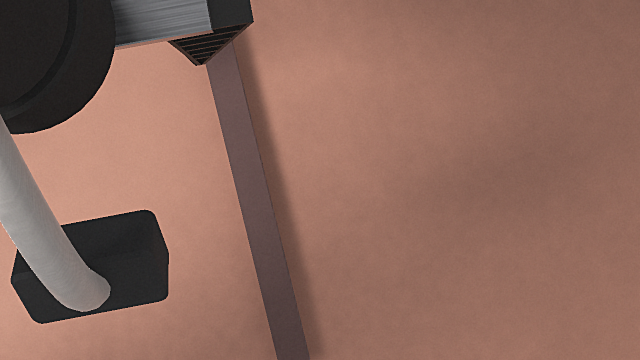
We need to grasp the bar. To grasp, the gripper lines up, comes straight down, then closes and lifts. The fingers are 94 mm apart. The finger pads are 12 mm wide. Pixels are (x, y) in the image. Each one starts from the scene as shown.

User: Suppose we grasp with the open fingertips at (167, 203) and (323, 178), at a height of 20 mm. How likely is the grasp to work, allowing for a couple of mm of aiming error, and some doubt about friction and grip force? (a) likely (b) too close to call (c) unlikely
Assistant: c

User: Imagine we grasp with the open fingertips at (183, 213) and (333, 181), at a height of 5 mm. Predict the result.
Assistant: It's held firmly, and lifts cleanly.

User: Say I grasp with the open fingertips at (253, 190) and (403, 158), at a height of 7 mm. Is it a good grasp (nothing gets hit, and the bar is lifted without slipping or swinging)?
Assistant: No.

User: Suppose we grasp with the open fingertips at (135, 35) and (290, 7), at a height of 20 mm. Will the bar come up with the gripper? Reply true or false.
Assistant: false
